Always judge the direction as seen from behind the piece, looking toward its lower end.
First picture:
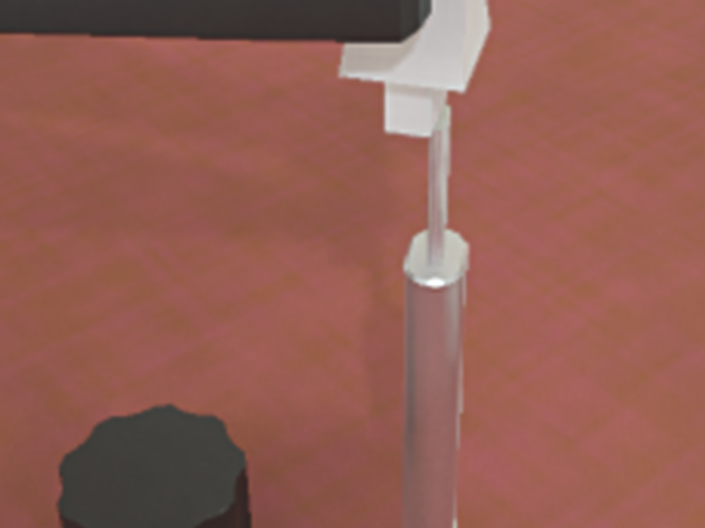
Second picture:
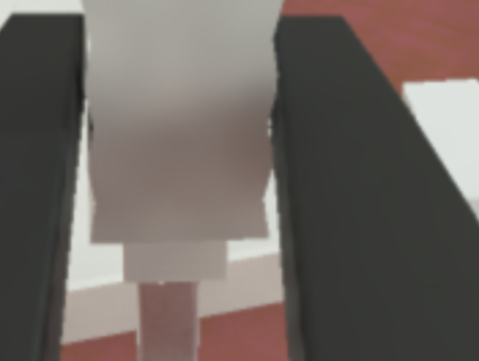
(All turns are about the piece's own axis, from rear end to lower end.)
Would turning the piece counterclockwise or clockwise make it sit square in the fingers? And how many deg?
4° clockwise
